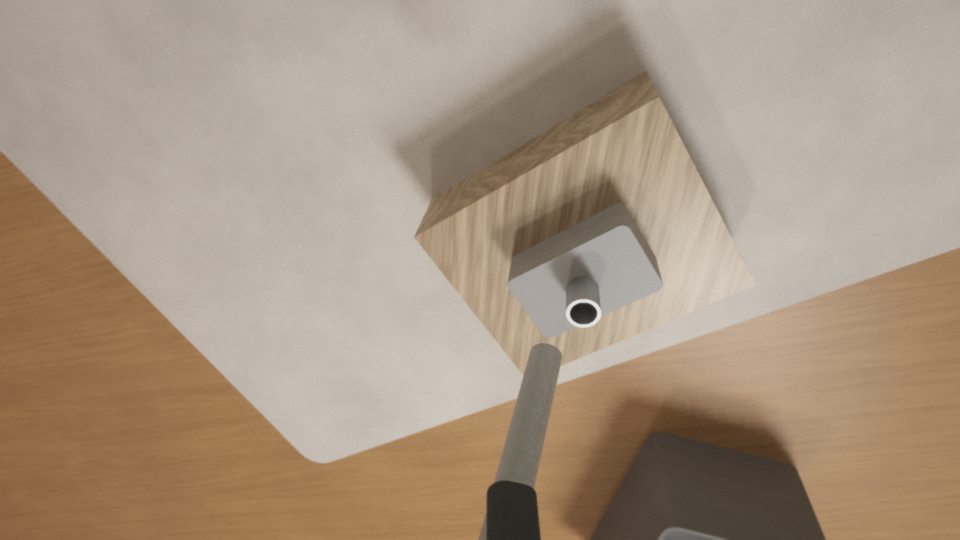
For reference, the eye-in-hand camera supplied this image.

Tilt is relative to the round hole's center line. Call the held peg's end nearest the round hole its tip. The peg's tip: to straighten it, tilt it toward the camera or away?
Away, by 6.1°.
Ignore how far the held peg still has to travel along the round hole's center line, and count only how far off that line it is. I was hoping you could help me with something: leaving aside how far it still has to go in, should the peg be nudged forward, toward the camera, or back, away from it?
back
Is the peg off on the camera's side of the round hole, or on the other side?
the camera's side
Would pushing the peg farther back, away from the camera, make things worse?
No
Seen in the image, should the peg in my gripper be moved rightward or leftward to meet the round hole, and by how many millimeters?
Rightward, 12 mm
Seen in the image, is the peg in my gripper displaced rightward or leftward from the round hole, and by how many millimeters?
Leftward, 12 mm
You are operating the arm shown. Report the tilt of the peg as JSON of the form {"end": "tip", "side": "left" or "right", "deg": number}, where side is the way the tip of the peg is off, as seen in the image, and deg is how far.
{"end": "tip", "side": "right", "deg": 8.4}
